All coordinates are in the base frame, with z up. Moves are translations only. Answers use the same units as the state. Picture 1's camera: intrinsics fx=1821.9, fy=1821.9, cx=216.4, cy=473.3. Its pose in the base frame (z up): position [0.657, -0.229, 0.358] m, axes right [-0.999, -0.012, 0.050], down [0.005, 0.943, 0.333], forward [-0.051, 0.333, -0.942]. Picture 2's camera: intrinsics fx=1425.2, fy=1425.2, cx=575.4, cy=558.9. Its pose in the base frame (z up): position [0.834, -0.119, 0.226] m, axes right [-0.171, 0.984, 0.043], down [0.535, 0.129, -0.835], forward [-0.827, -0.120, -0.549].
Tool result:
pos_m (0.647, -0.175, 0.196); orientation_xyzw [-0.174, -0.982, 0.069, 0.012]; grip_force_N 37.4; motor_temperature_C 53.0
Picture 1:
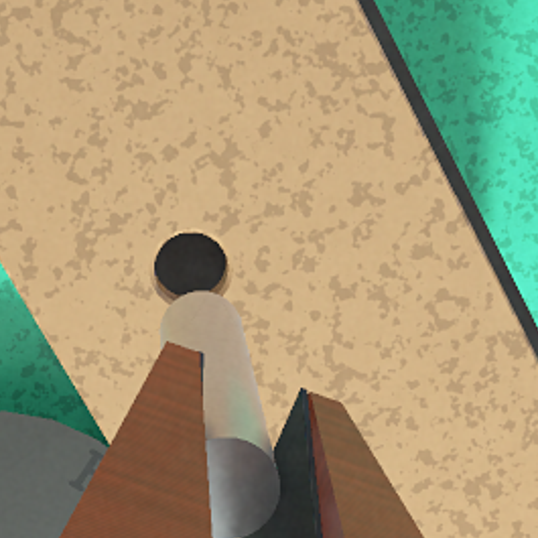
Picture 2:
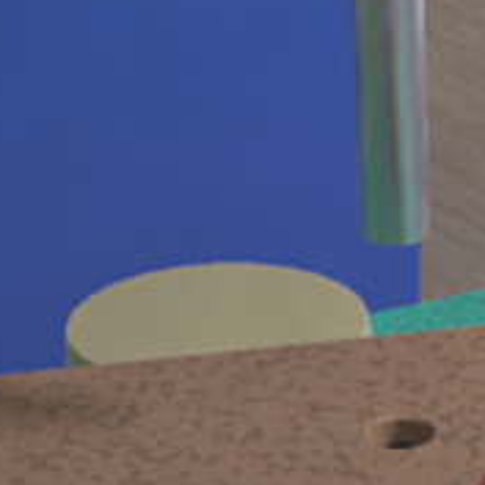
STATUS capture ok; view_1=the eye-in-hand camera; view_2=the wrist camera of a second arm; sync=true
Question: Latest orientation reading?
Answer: [-0.174, -0.982, 0.069, 0.012]
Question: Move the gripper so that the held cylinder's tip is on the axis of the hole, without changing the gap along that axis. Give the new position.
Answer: (0.647, -0.175, 0.196)
